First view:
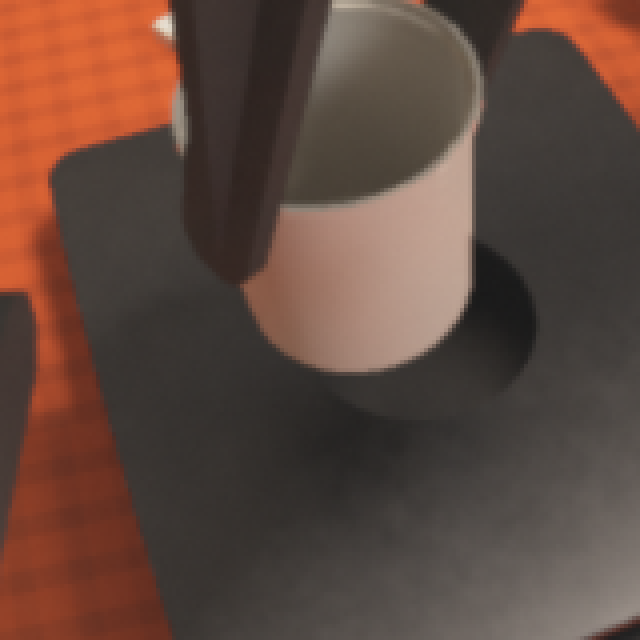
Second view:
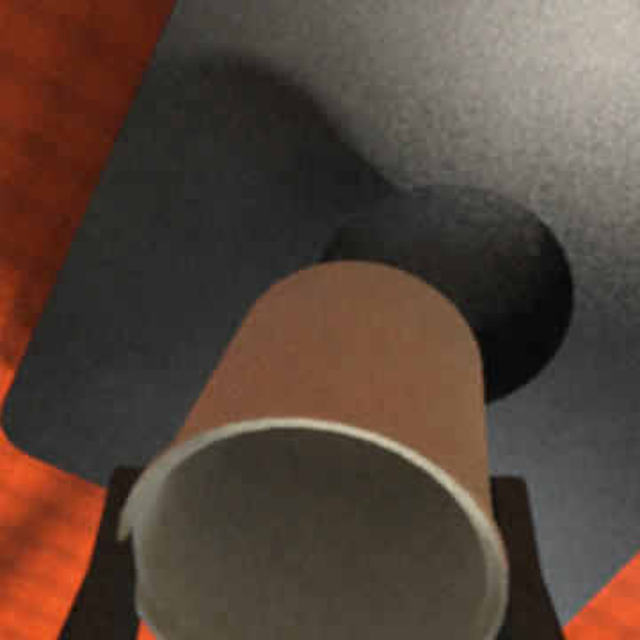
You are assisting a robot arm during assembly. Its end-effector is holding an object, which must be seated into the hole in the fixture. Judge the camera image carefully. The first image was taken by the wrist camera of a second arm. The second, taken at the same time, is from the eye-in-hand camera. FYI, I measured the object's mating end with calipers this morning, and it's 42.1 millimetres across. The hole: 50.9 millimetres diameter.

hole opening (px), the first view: (417,318)
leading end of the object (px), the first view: (359,277)
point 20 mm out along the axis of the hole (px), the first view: (418,258)
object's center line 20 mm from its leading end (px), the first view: (346,210)
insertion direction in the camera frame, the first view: [0.00, 0.70, 0.72]
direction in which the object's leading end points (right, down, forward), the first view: [0.08, 0.66, 0.74]
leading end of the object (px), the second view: (357,373)
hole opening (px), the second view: (442,306)
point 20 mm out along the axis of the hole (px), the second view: (445,362)
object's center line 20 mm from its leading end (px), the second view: (341,442)
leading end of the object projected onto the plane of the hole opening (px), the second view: (363,295)
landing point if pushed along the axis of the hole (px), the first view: (363,359)

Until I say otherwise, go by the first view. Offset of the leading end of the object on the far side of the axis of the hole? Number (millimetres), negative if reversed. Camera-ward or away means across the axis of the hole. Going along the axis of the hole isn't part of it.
-10

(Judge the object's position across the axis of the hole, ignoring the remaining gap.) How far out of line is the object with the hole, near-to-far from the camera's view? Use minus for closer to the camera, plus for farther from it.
-10 mm

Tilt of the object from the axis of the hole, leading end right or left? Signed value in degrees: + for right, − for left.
+4

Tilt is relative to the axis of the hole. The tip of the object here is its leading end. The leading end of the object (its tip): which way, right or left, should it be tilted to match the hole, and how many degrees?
Left, 4°

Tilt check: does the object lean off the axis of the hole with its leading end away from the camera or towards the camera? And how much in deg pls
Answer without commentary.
2° away

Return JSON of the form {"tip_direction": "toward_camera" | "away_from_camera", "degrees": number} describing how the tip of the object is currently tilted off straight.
{"tip_direction": "away_from_camera", "degrees": 2}

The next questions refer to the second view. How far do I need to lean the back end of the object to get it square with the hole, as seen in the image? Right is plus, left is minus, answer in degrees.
5°
